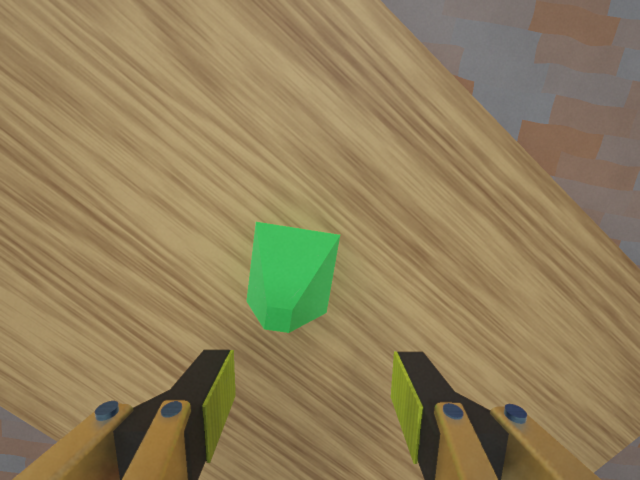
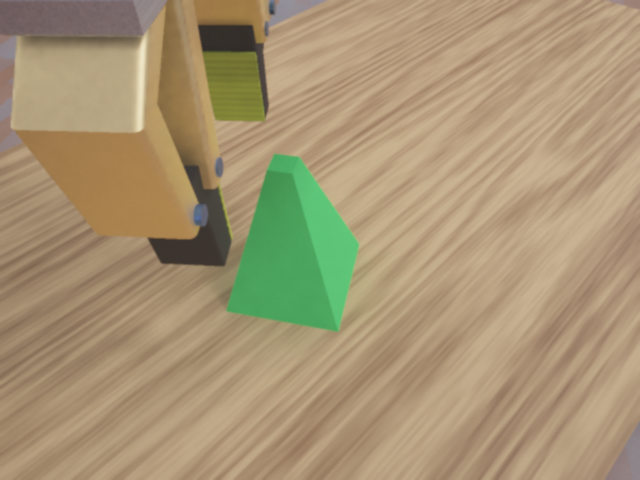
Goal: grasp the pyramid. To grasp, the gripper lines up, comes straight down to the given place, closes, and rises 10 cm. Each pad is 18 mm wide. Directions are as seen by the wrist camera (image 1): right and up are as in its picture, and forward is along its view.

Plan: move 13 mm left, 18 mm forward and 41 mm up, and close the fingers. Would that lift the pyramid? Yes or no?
No

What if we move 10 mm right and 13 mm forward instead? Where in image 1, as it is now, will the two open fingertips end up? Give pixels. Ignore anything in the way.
(271, 357) and (410, 359)

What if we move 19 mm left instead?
(180, 372) and (337, 374)

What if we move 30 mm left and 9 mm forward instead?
(162, 361) and (306, 363)

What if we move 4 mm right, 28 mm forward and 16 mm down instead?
(261, 379) and (384, 380)

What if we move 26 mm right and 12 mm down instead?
(311, 407) and (467, 408)

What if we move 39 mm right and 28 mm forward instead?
(343, 343) and (465, 344)

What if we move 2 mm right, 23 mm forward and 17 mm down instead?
(254, 387) and (382, 388)
